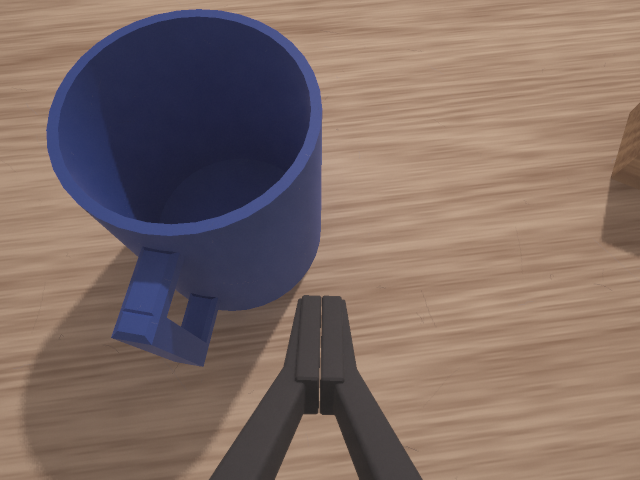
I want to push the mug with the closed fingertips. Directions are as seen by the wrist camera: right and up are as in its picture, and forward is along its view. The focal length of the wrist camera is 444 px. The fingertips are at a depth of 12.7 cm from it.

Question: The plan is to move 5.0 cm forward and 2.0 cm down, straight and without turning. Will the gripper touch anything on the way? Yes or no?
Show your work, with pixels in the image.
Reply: Path of the gripper's tip: [321, 312] to [320, 341]
Height above the table: 8.2 cm to 2.8 cm
Nothing is in the way.
Answer: No

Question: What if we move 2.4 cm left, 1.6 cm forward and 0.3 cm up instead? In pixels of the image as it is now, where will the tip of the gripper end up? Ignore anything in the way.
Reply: [246, 294]

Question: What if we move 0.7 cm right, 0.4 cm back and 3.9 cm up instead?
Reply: [347, 173]

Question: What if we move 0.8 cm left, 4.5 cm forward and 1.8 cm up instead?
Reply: [300, 246]

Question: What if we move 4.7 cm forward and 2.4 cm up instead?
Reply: [321, 232]

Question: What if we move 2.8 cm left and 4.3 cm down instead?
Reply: [225, 461]

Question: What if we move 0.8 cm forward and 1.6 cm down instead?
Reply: [321, 360]

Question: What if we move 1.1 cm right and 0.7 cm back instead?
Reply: [361, 316]

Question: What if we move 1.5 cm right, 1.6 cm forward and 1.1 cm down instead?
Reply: [368, 338]
